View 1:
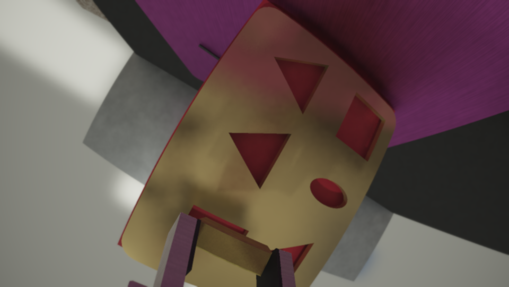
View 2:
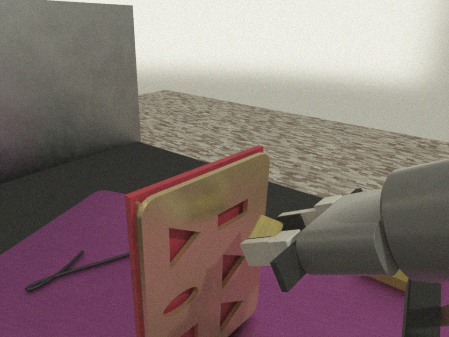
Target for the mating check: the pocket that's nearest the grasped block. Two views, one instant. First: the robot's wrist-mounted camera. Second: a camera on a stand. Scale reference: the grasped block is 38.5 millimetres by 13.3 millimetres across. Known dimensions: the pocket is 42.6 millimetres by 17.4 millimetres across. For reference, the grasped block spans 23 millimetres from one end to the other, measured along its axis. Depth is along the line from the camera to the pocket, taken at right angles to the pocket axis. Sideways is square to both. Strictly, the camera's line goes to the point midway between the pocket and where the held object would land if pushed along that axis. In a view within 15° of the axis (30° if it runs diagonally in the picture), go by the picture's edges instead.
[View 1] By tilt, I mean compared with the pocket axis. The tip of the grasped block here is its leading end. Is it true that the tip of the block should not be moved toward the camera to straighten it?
No
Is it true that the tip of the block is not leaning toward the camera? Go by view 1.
Yes
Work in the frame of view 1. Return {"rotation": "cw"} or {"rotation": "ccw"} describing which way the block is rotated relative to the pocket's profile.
{"rotation": "ccw"}
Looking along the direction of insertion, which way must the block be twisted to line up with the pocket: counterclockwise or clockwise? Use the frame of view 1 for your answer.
clockwise
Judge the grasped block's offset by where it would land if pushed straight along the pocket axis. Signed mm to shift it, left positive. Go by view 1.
6.4 mm
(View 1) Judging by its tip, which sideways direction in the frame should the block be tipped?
Left
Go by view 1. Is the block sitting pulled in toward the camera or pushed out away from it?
Pulled in toward the camera, 1.5 mm.
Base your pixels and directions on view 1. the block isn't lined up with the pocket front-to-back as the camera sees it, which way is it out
forward, toward the camera
